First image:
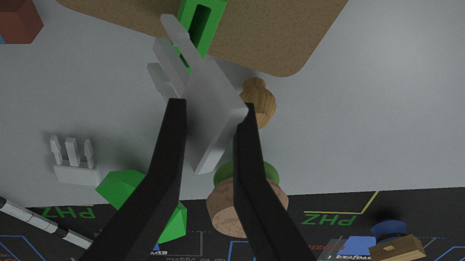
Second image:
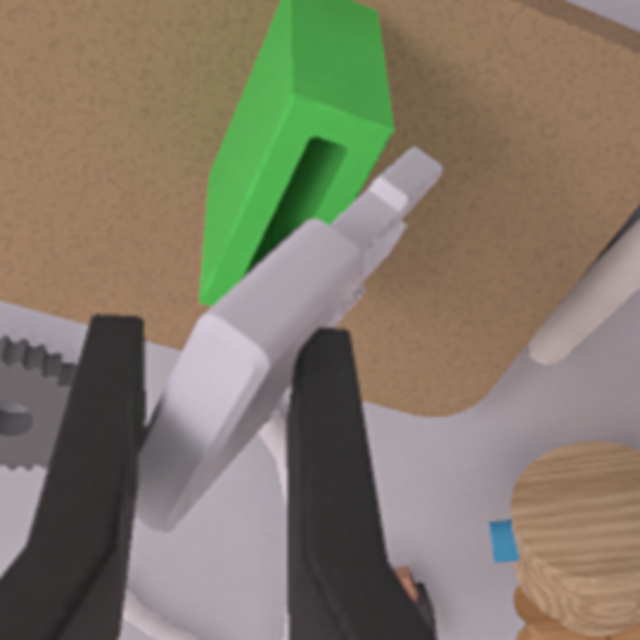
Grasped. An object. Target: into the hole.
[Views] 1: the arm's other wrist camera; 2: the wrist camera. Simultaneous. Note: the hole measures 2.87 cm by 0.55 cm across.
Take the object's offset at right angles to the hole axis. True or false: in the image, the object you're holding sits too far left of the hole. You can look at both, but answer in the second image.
False
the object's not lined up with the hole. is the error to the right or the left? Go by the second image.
to the right
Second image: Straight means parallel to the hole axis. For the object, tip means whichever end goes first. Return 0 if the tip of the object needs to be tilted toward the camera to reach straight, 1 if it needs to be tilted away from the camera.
0
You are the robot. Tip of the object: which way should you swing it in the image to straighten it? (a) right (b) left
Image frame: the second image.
b
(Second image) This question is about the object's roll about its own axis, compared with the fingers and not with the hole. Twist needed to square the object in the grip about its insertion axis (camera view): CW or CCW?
CCW
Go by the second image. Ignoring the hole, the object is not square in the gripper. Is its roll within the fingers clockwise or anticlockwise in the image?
Clockwise
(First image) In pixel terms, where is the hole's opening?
(193, 38)
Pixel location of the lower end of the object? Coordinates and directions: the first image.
(159, 42)
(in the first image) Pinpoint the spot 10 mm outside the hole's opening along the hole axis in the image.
(191, 53)
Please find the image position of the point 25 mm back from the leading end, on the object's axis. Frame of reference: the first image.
(185, 87)
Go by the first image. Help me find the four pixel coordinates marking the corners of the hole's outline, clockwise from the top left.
(197, 3), (212, 8), (189, 68), (176, 64)
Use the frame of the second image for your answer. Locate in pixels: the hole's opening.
(289, 224)
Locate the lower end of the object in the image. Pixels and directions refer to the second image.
(384, 227)
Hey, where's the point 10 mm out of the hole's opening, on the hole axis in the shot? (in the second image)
(289, 271)
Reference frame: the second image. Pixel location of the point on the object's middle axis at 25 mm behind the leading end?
(301, 314)
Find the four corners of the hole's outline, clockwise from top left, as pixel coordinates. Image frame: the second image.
(311, 133), (350, 147), (270, 302), (235, 292)
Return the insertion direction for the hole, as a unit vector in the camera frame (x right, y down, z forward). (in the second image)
[0.00, -0.74, 0.67]
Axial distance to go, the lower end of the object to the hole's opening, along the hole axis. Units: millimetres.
2 mm
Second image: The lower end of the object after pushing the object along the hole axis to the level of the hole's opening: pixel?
(383, 219)
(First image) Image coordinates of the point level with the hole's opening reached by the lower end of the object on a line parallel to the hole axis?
(160, 40)
